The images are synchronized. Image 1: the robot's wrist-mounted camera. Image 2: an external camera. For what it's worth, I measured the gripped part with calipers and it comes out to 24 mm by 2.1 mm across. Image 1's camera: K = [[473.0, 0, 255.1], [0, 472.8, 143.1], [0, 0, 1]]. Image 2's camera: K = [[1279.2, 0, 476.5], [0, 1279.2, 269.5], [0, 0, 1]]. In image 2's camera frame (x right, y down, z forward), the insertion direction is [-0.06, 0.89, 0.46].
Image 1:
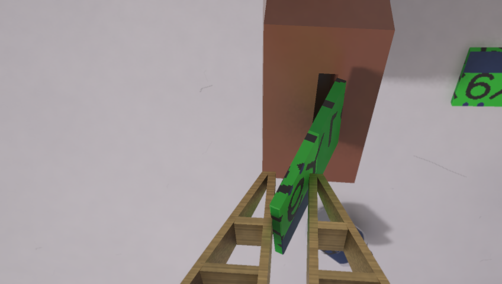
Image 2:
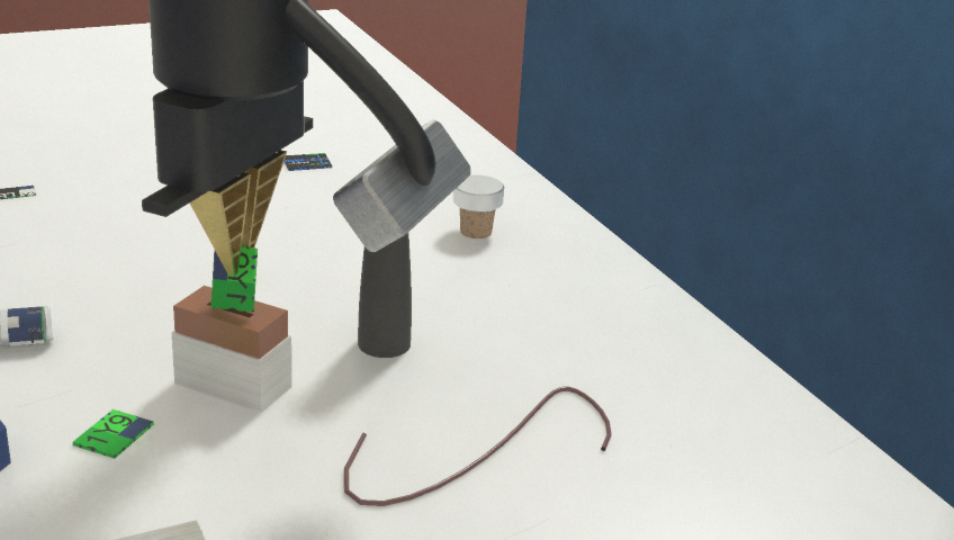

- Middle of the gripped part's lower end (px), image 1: [337, 112]
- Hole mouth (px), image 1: [322, 115]
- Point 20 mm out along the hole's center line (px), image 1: [323, 184]
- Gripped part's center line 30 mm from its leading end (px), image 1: [281, 224]
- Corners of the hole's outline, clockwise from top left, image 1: [318, 73], [338, 74], [325, 151], [309, 150]
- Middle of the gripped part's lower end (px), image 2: [232, 310]
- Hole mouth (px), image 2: [230, 309]
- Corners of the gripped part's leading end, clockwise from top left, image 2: [210, 307], [213, 307], [253, 312], [251, 312]
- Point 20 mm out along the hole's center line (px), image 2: [228, 274]
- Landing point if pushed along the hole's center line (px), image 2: [232, 313]
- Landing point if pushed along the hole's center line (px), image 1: [337, 105]
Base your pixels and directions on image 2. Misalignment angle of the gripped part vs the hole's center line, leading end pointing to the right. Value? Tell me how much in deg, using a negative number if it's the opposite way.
-5.6
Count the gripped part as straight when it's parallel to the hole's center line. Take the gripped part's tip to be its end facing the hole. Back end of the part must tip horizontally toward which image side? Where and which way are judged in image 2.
Left
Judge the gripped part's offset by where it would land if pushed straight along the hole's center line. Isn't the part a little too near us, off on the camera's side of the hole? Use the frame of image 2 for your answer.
Yes
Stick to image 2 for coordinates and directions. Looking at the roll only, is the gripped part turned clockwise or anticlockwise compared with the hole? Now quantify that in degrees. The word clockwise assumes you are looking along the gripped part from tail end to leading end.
Anticlockwise, 1.7°
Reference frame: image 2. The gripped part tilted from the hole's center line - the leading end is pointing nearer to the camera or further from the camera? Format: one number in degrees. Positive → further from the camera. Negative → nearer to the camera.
-23.6
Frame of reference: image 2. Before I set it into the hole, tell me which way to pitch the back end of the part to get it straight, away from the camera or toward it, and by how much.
Toward the camera by 23.6°
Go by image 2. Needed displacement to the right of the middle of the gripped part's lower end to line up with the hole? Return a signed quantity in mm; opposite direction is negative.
-1.0
